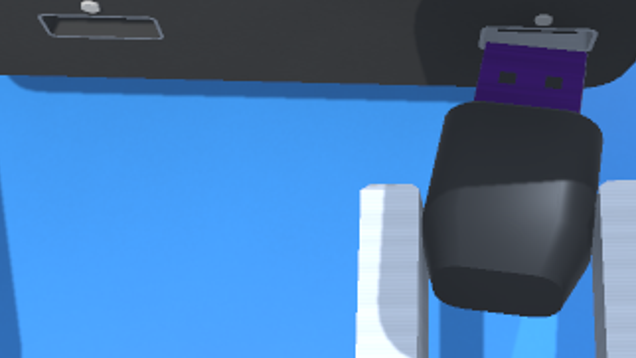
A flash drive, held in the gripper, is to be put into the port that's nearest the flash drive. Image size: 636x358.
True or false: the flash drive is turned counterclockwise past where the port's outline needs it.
True
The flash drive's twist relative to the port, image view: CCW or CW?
CCW
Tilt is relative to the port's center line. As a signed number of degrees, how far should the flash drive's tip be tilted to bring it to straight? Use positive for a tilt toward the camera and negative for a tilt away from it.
+20°
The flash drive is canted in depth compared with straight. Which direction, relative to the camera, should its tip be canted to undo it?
Toward the camera
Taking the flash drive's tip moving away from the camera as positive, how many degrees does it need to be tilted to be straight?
-20°
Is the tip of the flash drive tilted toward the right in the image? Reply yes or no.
yes
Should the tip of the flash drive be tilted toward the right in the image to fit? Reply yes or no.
no
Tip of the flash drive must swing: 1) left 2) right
1
